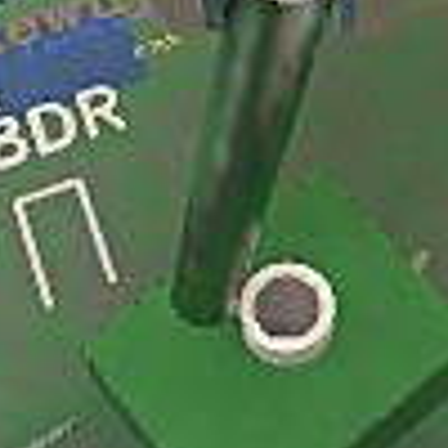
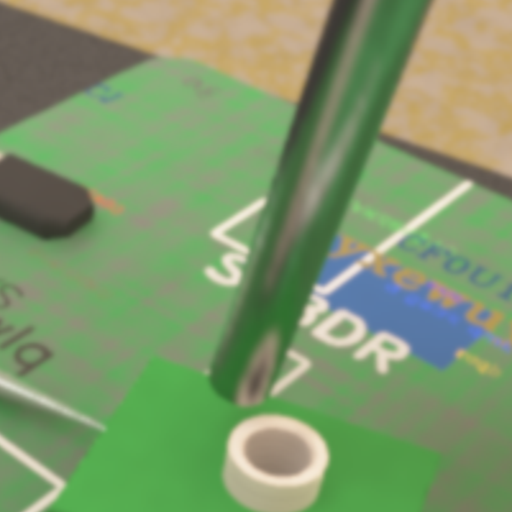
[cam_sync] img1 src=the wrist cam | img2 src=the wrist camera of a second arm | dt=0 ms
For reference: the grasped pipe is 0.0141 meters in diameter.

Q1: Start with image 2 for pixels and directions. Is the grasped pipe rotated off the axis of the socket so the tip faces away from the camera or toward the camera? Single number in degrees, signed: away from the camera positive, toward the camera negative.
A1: 8

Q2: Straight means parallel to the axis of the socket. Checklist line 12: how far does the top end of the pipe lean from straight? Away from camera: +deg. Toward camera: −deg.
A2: -8°

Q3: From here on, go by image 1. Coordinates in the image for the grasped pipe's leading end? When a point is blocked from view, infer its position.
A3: x=204, y=295

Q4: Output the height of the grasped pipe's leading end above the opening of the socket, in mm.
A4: 4.9 mm

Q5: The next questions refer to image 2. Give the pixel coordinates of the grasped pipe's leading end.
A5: x=240, y=379

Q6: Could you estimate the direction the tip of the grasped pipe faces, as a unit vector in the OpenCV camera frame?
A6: [-0.09, 0.56, 0.82]

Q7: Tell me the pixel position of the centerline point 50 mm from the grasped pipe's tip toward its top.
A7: x=306, y=202

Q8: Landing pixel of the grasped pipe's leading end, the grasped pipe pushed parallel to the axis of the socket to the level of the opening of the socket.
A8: x=237, y=396

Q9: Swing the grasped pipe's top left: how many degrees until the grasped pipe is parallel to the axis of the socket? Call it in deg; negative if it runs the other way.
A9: 6

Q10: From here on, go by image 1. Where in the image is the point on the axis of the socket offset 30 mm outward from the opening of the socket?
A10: x=283, y=243

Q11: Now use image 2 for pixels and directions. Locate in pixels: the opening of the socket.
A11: x=278, y=449

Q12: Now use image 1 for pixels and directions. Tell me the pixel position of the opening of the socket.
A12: x=287, y=305

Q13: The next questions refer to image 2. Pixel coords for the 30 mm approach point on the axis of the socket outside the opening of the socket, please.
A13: x=306, y=336

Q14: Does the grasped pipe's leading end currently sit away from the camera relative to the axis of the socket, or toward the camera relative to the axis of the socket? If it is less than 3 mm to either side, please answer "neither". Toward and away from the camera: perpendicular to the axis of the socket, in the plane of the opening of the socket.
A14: away

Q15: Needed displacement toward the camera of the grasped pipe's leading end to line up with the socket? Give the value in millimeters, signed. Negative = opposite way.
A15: 13.5

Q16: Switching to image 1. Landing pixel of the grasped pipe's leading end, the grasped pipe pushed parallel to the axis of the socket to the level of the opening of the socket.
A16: x=206, y=304

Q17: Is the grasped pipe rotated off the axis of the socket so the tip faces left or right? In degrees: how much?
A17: left, 10°

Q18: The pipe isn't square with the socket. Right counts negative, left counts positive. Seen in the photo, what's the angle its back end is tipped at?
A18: -10°
